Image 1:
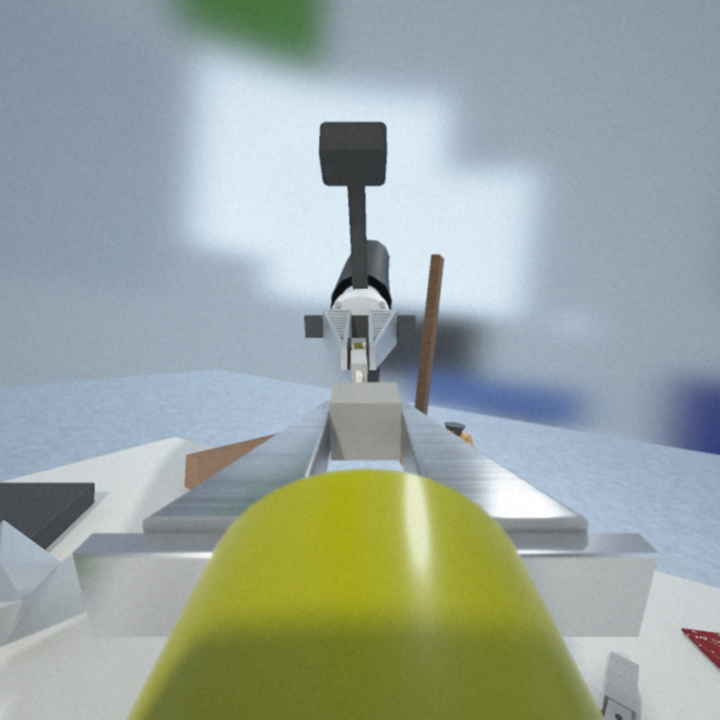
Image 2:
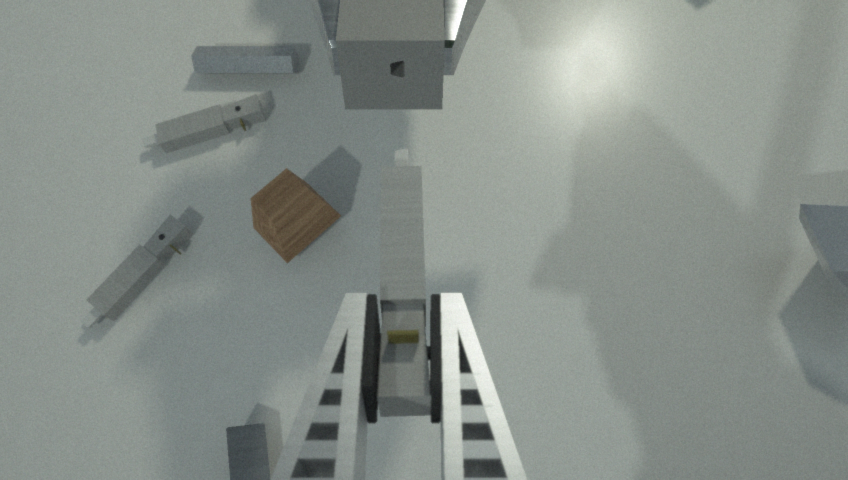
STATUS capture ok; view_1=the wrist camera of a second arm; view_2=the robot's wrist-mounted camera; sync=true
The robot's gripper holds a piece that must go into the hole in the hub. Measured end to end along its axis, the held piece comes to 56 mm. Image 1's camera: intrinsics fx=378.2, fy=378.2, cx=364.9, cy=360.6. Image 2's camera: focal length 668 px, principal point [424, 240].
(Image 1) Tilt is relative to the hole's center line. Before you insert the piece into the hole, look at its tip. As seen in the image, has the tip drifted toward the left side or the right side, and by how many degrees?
The right side, 1.6 degrees
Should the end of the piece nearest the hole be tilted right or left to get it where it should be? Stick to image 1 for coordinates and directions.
left
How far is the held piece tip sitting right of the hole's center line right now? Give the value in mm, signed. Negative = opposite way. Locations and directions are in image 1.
-1.6
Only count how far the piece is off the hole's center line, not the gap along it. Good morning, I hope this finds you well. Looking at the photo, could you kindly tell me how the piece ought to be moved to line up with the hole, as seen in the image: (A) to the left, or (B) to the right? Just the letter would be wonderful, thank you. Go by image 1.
B
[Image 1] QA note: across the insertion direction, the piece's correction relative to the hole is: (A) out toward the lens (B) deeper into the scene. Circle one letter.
B
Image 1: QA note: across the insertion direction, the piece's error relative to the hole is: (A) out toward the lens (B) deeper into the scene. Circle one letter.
A
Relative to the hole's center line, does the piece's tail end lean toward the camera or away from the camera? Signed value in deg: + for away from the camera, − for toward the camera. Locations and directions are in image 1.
0.3
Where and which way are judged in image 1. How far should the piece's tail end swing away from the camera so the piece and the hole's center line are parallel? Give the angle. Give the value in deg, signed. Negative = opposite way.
-0.3
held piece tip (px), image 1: [359, 379]
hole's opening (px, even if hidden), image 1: [362, 402]
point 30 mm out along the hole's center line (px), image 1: [362, 379]
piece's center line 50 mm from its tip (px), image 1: [358, 354]
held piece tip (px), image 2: [401, 155]
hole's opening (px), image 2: [397, 69]
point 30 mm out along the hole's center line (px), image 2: [394, 165]
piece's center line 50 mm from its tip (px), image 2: [404, 373]
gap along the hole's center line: 28.0 mm
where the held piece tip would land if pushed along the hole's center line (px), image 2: [403, 66]
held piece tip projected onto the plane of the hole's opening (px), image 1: [358, 400]
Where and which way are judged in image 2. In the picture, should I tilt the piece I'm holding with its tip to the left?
No
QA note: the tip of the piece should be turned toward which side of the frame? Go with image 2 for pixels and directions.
Right
